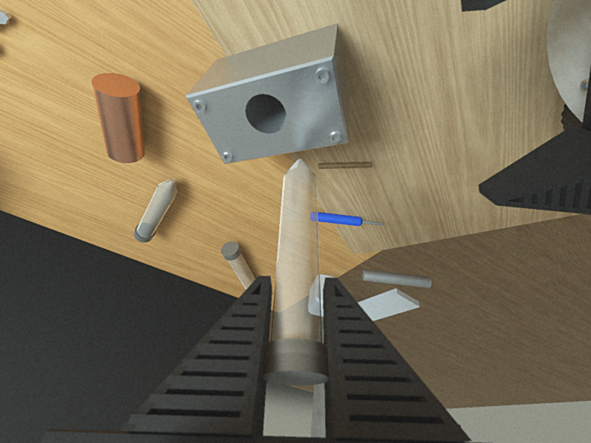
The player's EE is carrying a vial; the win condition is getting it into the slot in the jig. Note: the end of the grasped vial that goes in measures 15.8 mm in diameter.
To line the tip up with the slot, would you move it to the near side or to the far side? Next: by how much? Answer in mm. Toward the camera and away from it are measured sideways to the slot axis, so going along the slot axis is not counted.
16.3 mm to the near side

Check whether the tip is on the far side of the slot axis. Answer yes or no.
yes

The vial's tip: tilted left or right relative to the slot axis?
left

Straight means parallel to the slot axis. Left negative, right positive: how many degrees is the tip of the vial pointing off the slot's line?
-6°

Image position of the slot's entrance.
(265, 114)

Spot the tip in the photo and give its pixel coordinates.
(300, 162)

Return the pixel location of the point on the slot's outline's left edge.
(245, 108)

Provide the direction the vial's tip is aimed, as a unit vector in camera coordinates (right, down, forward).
[0.03, -0.76, 0.65]

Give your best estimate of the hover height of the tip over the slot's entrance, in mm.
4.8

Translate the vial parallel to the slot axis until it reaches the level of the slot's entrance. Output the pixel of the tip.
(301, 156)
